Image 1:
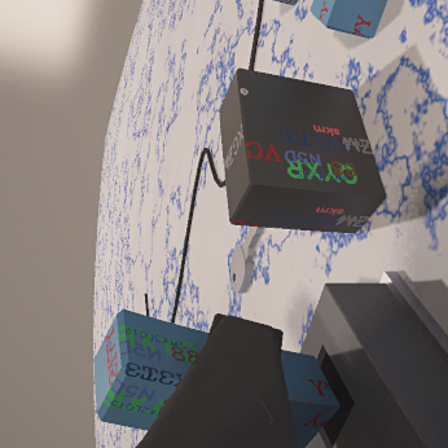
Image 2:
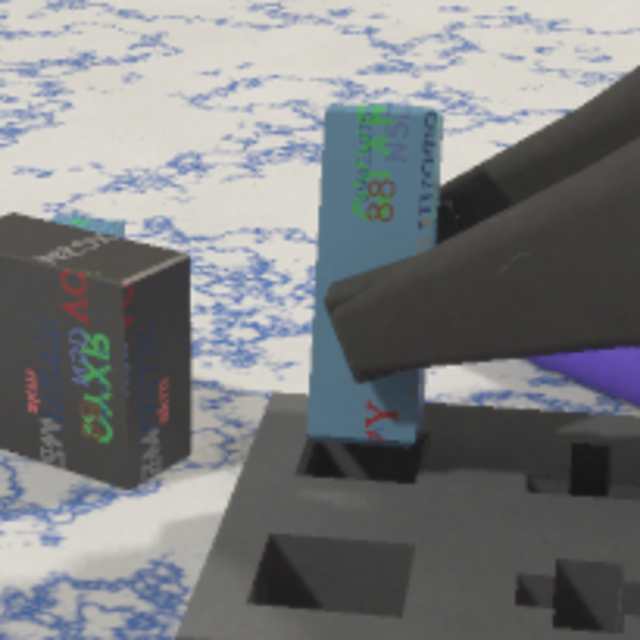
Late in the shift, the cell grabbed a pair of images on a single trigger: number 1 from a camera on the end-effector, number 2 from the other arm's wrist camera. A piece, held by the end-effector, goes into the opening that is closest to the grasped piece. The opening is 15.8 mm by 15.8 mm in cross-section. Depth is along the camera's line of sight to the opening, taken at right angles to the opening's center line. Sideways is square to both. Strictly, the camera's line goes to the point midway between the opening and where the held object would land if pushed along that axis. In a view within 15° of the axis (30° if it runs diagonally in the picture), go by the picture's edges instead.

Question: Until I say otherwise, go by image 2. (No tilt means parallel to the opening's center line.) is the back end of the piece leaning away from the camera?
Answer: yes

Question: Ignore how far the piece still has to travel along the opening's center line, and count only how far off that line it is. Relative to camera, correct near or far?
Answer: Far

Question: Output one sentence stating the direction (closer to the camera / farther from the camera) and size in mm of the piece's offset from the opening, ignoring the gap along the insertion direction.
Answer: The piece is 1.0 mm closer to the camera.

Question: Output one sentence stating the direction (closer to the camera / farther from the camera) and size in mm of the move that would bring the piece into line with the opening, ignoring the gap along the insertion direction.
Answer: Move it 1.0 mm farther from the camera.
